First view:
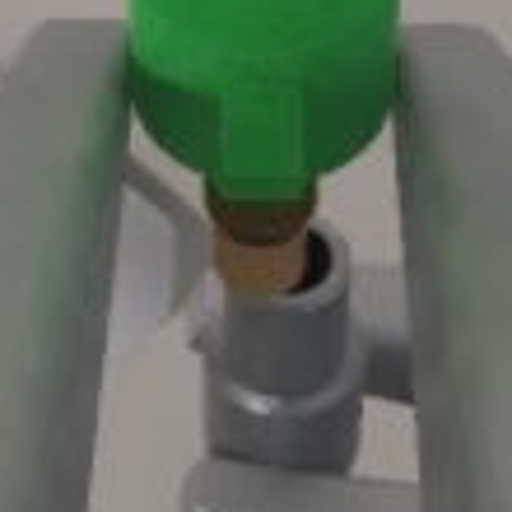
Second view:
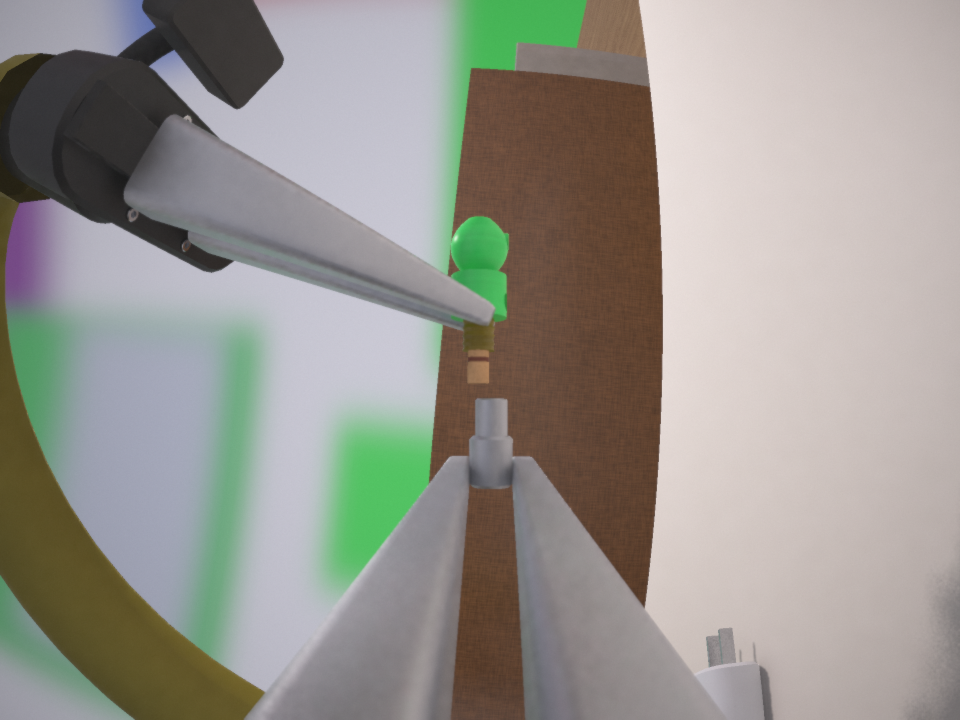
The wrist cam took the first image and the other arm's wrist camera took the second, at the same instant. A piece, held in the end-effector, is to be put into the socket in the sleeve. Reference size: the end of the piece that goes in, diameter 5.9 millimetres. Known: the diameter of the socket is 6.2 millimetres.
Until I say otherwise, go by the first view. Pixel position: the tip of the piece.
[259, 264]
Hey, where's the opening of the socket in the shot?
[287, 258]
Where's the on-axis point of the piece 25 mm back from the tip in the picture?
[264, 10]
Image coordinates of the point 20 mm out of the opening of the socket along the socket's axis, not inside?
[293, 66]
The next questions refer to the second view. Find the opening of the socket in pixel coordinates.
[491, 398]
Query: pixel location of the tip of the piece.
[478, 383]
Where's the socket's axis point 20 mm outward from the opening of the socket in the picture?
[491, 326]
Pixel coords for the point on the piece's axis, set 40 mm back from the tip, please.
[479, 244]
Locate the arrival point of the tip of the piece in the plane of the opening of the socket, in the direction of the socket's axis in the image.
[478, 399]
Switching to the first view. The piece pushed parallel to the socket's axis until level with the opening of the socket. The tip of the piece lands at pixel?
[258, 302]
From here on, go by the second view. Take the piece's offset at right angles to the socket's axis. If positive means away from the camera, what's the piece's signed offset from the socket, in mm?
+2.0 mm
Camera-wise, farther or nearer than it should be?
Farther
